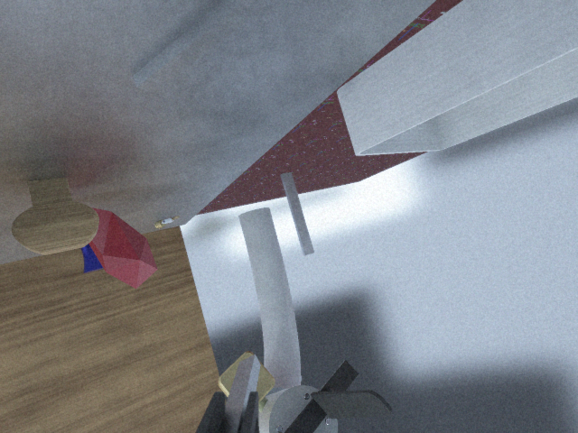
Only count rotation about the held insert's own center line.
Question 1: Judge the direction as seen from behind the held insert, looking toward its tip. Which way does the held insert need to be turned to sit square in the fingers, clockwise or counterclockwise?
clockwise
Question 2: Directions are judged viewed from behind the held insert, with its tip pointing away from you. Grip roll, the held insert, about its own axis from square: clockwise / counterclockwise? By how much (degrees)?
counterclockwise, 28°
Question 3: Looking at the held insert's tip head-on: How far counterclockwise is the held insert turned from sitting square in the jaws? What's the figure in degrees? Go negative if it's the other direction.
-28
